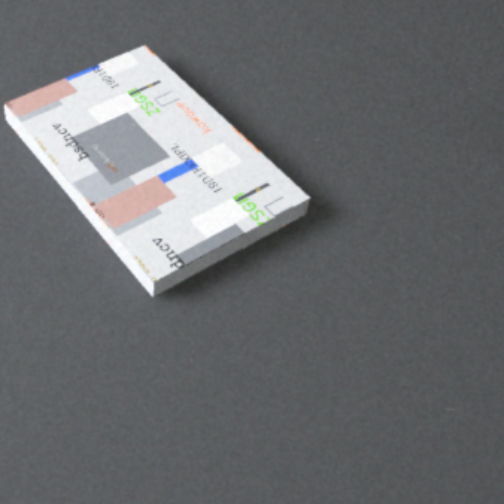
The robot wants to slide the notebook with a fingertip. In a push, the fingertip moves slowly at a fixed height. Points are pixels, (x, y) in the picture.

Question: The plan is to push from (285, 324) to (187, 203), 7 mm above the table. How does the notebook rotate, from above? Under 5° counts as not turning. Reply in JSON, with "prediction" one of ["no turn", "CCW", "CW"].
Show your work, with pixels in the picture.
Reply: In the picture, it goes mostly up.
The center of mass is at (148, 156).
The push's line passes through the center of mass.
Pushing up, through the center of mass, slides it with almost no turn.
Answer: {"prediction": "no turn"}
